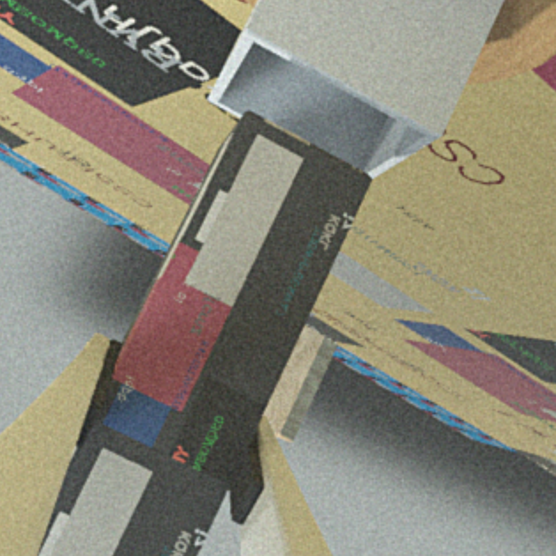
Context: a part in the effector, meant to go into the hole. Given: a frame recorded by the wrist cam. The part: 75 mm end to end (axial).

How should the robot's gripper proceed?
It's lined up and straight, so slide it straight in.
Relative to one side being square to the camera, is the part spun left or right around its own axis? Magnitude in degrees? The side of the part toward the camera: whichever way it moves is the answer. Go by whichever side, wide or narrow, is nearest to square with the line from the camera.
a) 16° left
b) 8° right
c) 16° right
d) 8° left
b
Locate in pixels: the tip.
[292, 159]
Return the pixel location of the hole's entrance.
[312, 117]
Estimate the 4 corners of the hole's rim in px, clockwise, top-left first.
[253, 41], [425, 135], [359, 178], [217, 102]
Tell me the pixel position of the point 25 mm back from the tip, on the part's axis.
[229, 288]
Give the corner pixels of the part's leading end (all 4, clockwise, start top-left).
[250, 110], [369, 174], [328, 200], [224, 145]
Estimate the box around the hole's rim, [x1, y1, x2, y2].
[217, 41, 425, 178]
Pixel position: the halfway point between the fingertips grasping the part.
[174, 389]
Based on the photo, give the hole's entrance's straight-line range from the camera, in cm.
15.6 cm
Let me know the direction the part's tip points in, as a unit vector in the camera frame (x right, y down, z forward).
[0.43, -0.89, 0.15]
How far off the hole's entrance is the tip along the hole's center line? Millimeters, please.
8.9 mm
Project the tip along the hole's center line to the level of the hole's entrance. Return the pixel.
[313, 114]
